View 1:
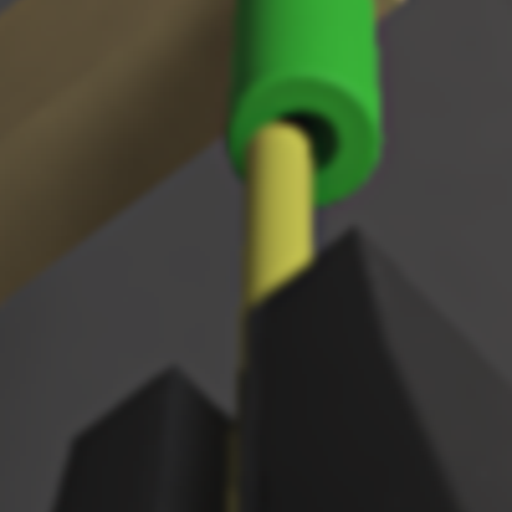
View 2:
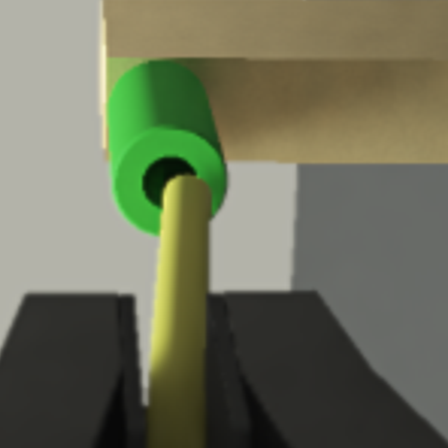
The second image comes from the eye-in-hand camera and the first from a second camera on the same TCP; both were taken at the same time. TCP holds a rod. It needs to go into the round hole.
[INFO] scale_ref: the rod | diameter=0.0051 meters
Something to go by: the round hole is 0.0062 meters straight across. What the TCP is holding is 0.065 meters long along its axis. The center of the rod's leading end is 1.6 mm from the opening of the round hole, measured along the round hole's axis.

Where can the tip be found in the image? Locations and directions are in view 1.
(277, 155)

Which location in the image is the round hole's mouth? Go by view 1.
(302, 142)

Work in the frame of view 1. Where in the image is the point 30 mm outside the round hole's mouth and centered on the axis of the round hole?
(301, 330)

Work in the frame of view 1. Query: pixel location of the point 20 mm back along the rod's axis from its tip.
(276, 251)

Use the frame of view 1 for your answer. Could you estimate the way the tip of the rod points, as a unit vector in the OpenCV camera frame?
[0.03, -0.28, 0.96]

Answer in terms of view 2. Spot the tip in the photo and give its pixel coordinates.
(187, 196)

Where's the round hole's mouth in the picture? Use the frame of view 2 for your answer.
(170, 183)

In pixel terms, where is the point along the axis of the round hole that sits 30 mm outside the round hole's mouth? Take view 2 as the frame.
(185, 276)

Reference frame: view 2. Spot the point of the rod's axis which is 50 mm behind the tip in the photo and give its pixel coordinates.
(176, 417)

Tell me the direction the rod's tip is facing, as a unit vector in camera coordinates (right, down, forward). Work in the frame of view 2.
[0.08, -0.45, 0.89]

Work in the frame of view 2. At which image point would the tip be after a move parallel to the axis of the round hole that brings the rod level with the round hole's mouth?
(186, 192)

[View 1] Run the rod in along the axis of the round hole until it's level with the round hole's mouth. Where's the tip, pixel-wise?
(277, 146)

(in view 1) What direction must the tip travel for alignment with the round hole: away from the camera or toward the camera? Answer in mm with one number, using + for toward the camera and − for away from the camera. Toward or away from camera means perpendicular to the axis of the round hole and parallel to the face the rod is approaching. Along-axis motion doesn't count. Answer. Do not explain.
0

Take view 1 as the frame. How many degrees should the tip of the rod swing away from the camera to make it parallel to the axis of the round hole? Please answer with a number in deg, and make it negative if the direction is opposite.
-6

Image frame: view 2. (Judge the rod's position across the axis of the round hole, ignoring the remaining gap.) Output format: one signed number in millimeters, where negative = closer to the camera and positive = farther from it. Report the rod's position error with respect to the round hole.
1

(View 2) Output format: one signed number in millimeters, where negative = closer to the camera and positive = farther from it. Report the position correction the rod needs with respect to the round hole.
-1
